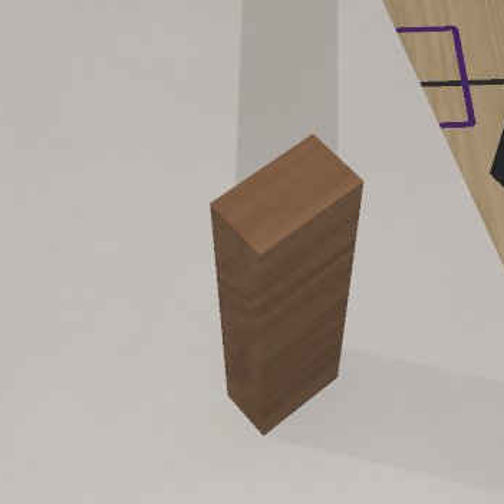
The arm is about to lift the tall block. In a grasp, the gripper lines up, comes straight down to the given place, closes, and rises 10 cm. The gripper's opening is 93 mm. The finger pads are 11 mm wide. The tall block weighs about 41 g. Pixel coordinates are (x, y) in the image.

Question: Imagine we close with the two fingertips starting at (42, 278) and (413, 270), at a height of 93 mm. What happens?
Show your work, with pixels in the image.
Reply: Way in: clear.
The fingers overlap it by 21 mm from their tips.
They meet a corner or a slope.
That's too steep for friction to hold.
Answer: It slips out as the fingers close.
